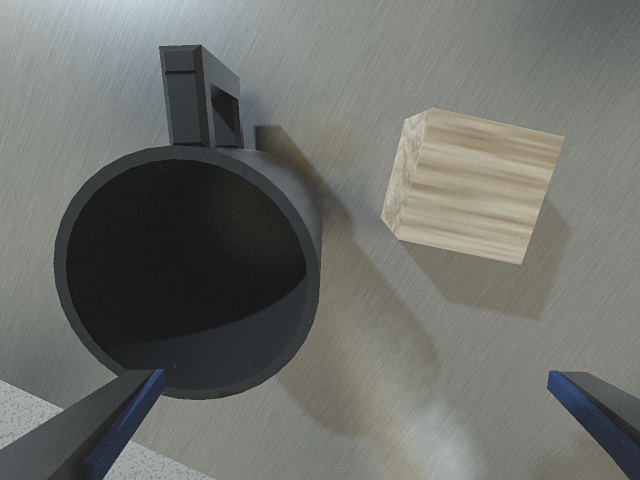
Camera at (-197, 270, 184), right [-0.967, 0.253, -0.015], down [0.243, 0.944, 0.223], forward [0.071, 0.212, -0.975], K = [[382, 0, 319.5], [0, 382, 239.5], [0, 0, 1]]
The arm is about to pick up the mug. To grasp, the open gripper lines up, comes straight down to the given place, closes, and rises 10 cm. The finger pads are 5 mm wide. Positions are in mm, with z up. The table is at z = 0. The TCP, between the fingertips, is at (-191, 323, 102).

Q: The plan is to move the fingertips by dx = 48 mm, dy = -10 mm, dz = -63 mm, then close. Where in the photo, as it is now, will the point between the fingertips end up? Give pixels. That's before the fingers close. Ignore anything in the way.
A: (222, 293)

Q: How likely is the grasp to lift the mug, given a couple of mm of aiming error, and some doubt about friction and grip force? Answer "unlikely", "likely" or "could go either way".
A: likely

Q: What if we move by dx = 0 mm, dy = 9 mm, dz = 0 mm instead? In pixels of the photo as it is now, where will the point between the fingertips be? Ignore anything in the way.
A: (363, 408)

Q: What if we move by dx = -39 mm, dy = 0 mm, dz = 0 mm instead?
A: (515, 342)

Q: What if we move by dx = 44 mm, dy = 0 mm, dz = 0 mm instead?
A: (183, 416)

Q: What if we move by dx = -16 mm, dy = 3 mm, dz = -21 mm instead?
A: (404, 332)

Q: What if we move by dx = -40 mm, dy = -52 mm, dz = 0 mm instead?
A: (483, 118)
